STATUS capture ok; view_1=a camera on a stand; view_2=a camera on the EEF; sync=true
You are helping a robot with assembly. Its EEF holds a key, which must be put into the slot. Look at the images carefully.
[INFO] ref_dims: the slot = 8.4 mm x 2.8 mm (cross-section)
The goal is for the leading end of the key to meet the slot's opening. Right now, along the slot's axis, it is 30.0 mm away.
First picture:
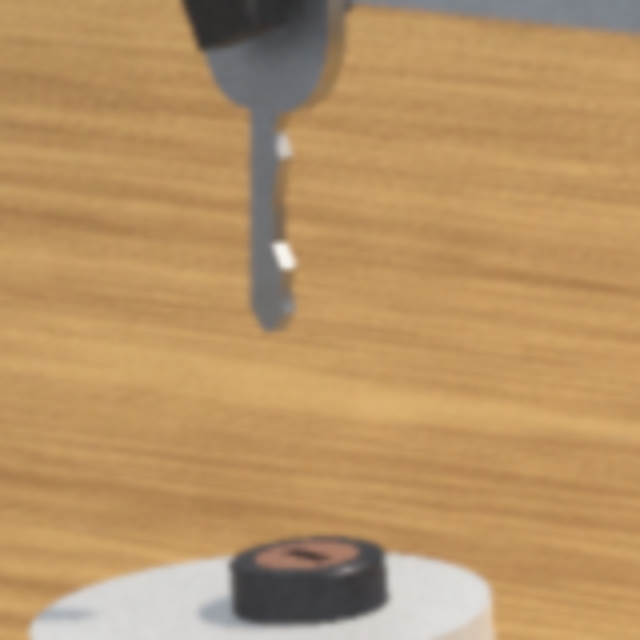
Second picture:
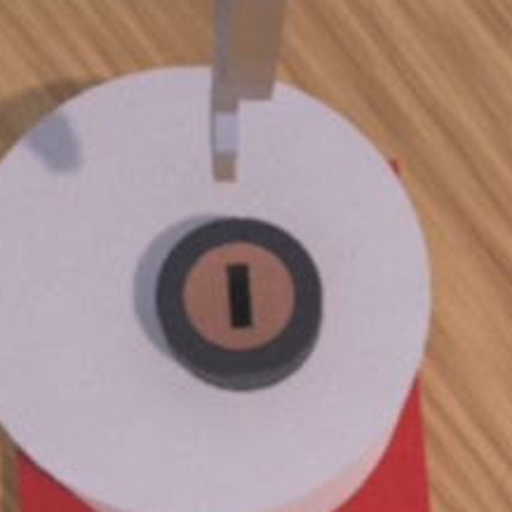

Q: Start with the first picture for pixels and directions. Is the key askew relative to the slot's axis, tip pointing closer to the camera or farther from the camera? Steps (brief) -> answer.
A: If it were straight, the key would be seen about 79° from end-on
It's seen about 82° from end-on
Its rear end leans 82 - 79 = 3° farther from the camera, so its tip points closer to the camera
=> Closer

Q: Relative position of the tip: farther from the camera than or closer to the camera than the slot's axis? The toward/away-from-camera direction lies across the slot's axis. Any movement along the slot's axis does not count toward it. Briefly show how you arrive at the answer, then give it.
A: The first picture: tip at (273, 330), slot at (306, 555)
The second picture: tip at (221, 160), slot at (239, 295)
Let g be the gap along the axis, d the offset away from the first picture's camera, and s the offset to the right in the first picture
s ≈ -2.0 mm
In the first picture it looks 29.7 mm out along the axis: 0.97 g + 0.24 d = 29.7
In the second picture it looks 0.3 mm across the axis (right is positive): 0.67 d + 0.74 s = 0.3
Solving: g = 30.0 mm, d = 2.7 mm
=> Farther

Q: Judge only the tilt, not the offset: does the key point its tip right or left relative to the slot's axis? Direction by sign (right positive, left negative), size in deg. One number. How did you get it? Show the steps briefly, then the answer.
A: Tip at (273, 330)
30 mm back along its center line: (272, 103)
If it were straight, that would be at (255, 105)
The difference has a component of 17.6 px right
At about 7.67 px/mm, that's 17.6 / 7.67 = 2.3 mm
Its rear end leans asin(2.3 / 30) = 4° that way, so its tip points left
=> -4
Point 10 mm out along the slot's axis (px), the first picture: (300, 482)
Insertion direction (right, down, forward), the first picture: [0.08, 0.98, 0.19]
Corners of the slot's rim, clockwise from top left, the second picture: (225, 264), (248, 262), (253, 327), (230, 329)
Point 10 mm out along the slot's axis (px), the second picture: (234, 266)
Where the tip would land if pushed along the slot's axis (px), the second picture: (238, 270)
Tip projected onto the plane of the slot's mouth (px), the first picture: (291, 551)
